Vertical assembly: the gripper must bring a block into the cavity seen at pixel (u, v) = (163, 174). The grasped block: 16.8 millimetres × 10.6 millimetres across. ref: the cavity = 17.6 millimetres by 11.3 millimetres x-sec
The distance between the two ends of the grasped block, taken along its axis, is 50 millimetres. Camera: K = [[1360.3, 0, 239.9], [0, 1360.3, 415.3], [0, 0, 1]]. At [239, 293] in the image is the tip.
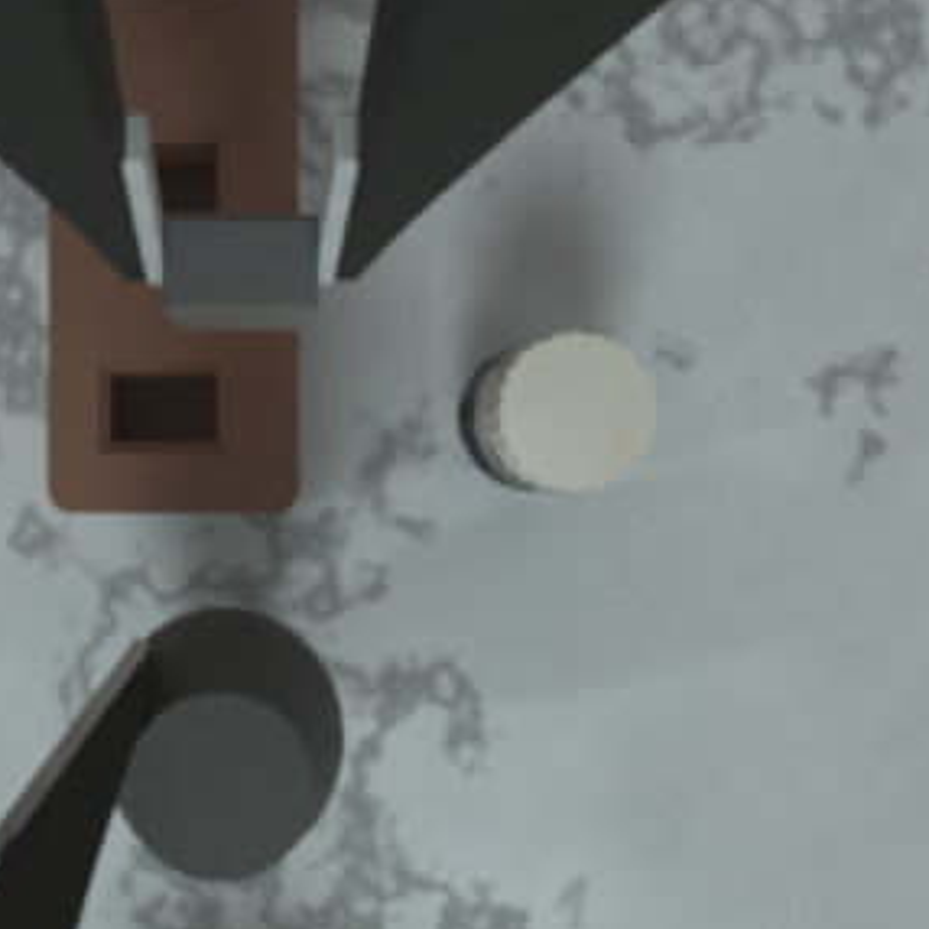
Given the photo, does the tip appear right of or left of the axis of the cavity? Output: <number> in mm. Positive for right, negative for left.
12
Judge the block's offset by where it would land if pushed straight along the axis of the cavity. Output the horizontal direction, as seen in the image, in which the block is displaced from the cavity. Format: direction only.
right
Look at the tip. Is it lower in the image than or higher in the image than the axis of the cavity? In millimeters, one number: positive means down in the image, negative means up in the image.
23
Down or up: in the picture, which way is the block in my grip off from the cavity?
down
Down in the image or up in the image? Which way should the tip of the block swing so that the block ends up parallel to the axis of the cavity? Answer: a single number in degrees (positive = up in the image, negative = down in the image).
-3
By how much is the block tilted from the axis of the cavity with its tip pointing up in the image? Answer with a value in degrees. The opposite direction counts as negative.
3
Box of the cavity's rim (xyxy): [110, 140, 217, 208]
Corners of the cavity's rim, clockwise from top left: [110, 140], [217, 140], [217, 208], [110, 208]
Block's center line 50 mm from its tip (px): [240, 262]
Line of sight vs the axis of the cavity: 13 degrees
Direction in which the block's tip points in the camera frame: [0.00, -0.02, 1.00]
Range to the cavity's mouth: 22.7 cm
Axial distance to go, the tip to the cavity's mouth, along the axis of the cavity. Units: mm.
Unclear when looking along the axis: probably 8 to 32 mm. A look from the side would help.
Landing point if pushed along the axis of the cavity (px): [239, 313]
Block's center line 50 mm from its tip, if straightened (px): [238, 235]
